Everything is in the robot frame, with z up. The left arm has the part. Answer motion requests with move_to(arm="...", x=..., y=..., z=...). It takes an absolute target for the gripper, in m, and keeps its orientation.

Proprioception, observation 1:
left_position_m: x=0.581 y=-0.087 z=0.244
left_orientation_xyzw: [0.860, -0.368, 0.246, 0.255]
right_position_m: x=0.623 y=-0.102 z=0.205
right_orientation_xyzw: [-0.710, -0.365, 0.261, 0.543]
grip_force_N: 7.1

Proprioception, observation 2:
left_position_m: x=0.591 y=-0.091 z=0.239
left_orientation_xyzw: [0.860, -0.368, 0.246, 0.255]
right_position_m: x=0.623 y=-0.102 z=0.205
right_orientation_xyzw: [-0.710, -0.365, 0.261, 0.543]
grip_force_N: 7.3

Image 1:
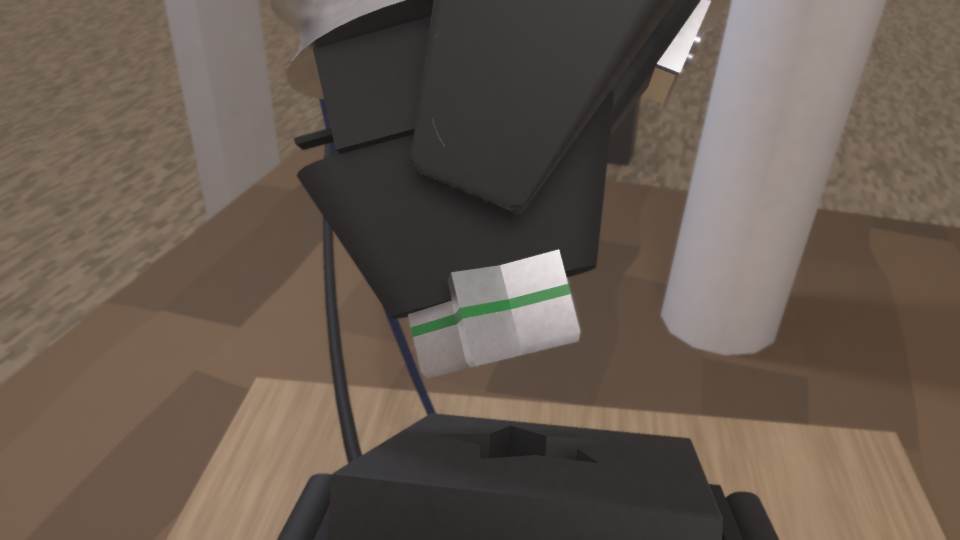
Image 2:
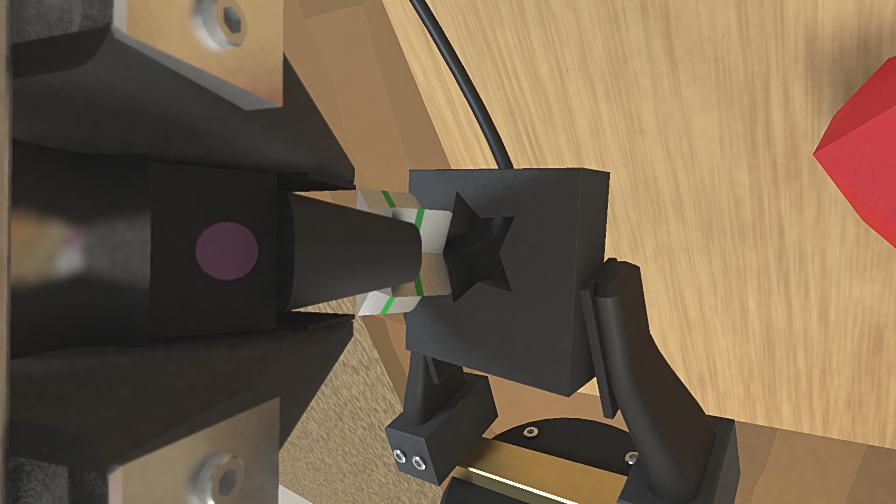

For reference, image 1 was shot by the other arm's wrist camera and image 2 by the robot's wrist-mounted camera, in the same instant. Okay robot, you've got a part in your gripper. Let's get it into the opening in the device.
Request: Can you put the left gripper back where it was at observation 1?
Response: move_to(arm="left", x=0.581, y=-0.087, z=0.244)

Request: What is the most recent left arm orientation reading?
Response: [0.860, -0.368, 0.246, 0.255]

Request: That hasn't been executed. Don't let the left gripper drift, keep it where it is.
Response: move_to(arm="left", x=0.591, y=-0.091, z=0.239)
